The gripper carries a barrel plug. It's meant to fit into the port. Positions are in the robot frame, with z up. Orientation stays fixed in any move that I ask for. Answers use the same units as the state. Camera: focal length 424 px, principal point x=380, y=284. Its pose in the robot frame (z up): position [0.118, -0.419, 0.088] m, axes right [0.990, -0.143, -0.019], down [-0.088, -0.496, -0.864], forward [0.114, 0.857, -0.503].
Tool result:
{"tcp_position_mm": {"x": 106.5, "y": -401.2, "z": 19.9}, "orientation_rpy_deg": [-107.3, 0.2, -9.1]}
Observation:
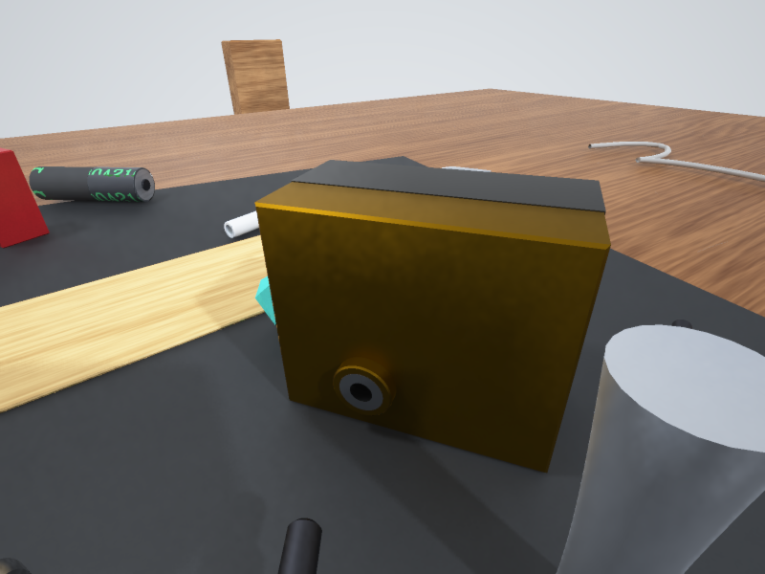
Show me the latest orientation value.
[-107.3, 0.2, -9.1]
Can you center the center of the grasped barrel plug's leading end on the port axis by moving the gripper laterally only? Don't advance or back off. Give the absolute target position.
{"x": 101.6, "y": -398.5, "z": 14.2}
